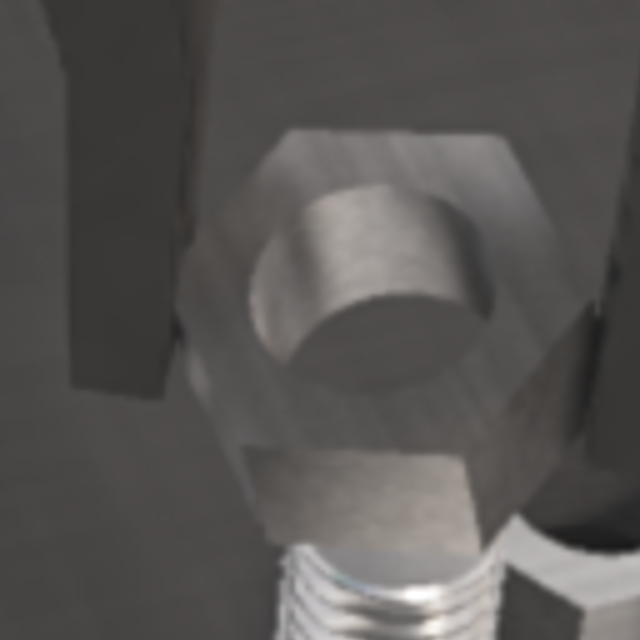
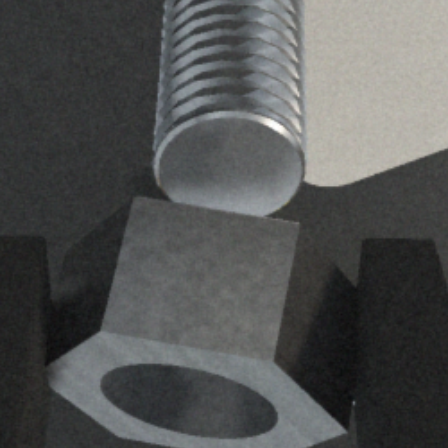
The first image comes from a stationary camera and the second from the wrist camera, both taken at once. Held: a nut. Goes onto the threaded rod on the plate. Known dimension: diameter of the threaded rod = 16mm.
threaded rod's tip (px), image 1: (398, 517)
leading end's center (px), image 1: (397, 392)
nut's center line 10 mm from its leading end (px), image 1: (380, 316)
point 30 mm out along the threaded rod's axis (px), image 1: (432, 210)
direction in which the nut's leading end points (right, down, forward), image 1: [0.22, 0.57, 0.79]
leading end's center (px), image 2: (216, 273)
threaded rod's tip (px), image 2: (229, 171)
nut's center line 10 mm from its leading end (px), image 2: (196, 367)
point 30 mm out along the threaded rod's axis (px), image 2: (223, 408)
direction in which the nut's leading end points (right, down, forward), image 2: [0.21, -0.90, 0.38]
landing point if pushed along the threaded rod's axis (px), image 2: (219, 177)
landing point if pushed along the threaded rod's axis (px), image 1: (383, 523)

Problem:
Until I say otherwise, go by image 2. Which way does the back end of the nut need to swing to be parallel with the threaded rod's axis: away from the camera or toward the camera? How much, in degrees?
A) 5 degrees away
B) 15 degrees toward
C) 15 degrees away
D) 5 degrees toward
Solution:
B

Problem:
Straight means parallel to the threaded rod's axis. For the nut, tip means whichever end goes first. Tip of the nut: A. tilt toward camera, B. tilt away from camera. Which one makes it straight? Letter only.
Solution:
B

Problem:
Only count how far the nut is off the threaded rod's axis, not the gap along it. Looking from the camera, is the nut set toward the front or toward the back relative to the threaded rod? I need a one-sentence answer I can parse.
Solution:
It is set toward the back.

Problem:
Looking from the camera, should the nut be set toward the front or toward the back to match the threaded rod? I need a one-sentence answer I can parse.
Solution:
It should be set toward the front.

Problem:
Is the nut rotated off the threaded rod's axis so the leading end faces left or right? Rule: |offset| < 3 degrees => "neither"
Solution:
right

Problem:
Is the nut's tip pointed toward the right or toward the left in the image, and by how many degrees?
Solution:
Toward the right, 9°

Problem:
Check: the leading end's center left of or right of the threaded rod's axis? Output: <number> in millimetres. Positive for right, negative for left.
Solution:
-1.0

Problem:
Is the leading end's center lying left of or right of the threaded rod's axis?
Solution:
left
